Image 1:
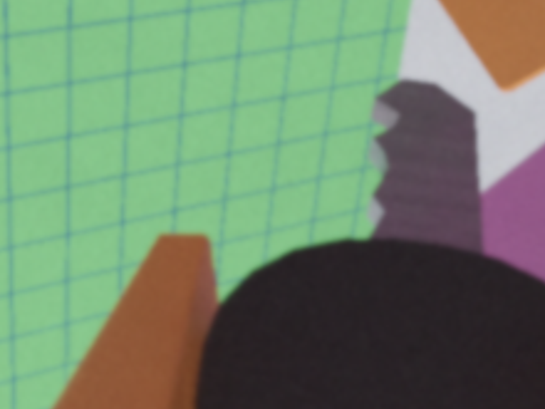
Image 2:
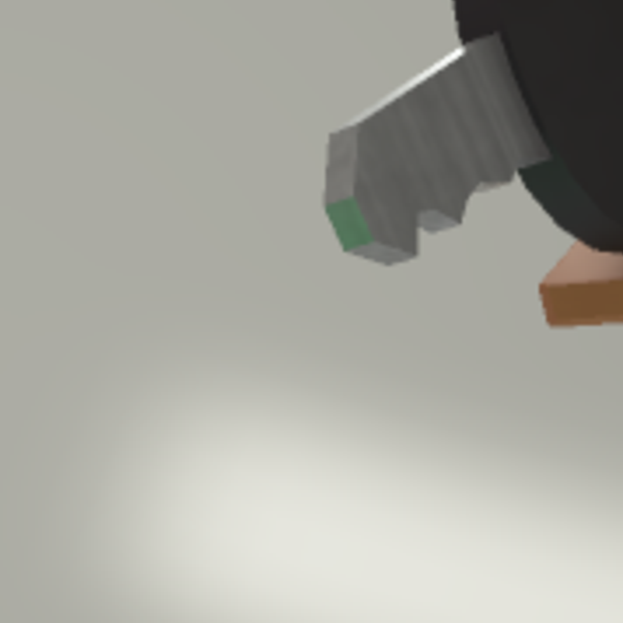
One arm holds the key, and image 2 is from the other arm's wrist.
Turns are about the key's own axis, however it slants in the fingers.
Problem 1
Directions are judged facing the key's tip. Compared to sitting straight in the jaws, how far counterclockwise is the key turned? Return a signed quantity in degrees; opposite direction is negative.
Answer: 10

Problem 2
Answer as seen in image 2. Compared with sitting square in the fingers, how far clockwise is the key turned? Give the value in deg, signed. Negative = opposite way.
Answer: -10

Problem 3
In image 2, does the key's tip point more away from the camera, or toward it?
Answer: Toward

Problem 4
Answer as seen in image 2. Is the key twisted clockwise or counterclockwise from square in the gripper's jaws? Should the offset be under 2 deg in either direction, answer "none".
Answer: Counterclockwise
